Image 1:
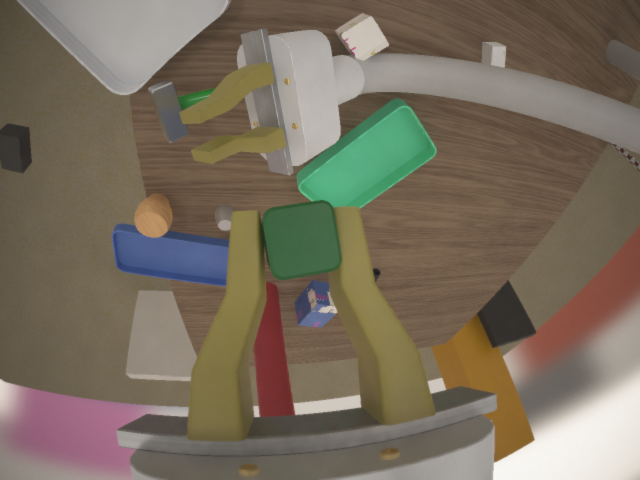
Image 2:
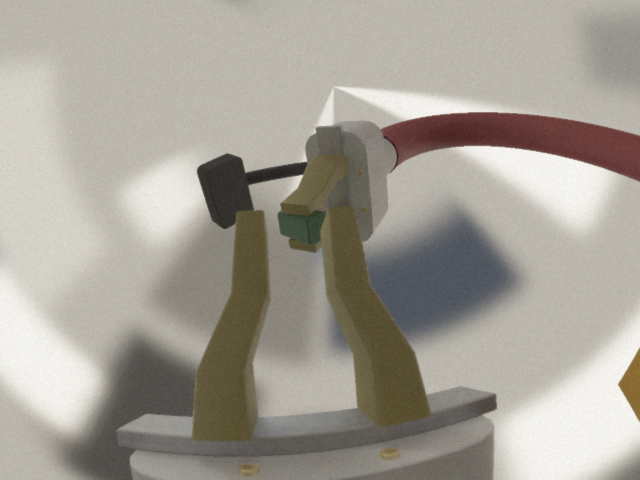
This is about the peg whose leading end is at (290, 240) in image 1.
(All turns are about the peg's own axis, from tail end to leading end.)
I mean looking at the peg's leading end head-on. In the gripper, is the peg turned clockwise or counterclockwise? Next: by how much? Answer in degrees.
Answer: 6.5 degrees clockwise
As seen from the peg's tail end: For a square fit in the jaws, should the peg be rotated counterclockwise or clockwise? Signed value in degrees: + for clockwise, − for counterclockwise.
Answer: 6.5
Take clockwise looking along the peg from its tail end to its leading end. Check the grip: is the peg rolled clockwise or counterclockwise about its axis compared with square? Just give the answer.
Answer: Counterclockwise
